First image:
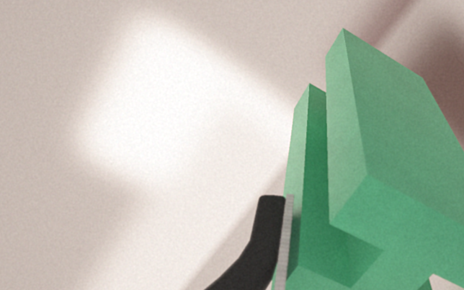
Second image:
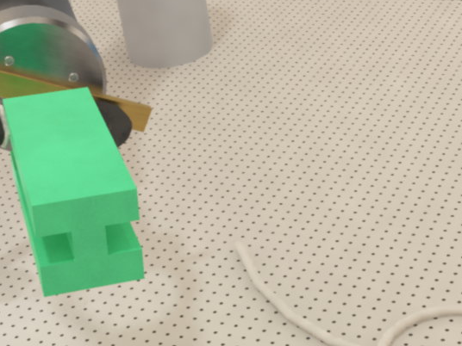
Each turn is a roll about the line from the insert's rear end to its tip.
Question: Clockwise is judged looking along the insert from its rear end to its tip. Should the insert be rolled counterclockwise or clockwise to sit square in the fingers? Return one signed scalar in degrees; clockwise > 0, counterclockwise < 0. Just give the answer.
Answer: -24

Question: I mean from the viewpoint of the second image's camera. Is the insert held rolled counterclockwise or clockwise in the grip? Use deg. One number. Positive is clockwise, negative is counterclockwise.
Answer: -24
